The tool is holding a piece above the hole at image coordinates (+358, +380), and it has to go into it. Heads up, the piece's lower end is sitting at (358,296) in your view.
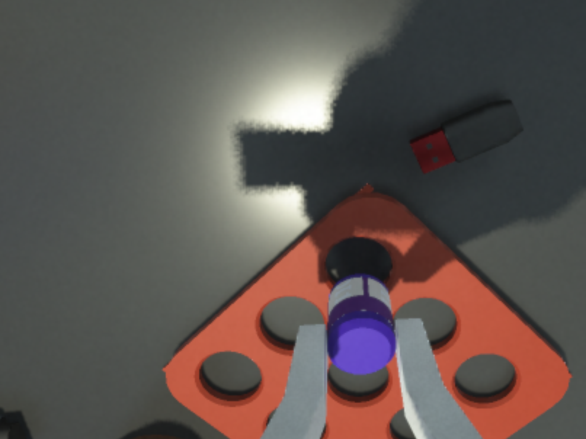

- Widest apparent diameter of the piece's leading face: 49 px
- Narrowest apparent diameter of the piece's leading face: 41 px
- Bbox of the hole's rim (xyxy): [326, 355, 389, 404]
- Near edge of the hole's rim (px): (358,355)
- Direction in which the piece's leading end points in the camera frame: [-0.06, -0.31, 0.95]
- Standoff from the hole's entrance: 5 mm
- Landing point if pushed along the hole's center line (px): (359,287)
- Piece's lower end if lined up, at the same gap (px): (357,391)

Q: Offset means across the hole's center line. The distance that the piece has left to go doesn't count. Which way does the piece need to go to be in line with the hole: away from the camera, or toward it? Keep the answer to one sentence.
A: It needs to go away from the camera.

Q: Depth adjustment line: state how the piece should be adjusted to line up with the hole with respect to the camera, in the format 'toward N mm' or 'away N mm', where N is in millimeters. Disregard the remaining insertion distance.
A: away 43 mm

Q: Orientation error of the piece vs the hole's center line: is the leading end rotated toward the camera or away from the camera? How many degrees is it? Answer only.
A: Toward, 1°

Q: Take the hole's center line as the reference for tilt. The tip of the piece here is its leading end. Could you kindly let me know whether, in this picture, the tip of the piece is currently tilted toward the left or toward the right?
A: The tip is tilted toward the left.

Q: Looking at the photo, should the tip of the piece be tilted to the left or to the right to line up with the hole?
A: To the right.
